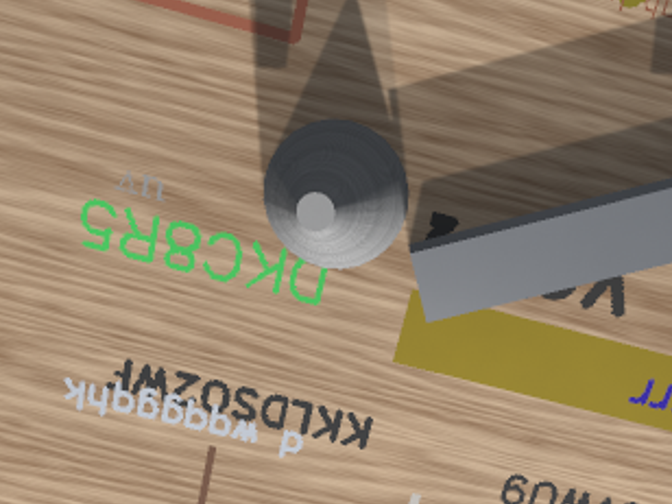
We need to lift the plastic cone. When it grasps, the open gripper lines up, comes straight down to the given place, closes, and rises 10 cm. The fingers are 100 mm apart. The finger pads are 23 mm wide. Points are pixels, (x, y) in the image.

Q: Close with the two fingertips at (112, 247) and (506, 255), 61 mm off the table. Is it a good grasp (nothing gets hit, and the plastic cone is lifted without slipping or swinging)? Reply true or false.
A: true
